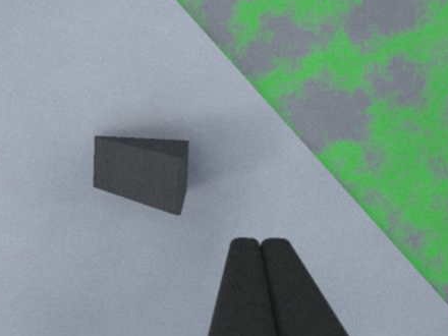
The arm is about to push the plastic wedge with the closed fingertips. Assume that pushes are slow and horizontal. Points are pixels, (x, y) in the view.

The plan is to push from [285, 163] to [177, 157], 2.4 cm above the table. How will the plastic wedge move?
It slides, and turns counterclockwise by about 15° (seen from above).

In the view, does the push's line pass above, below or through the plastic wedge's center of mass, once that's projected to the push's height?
Above it

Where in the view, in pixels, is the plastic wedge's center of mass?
[151, 170]

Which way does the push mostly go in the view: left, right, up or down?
left
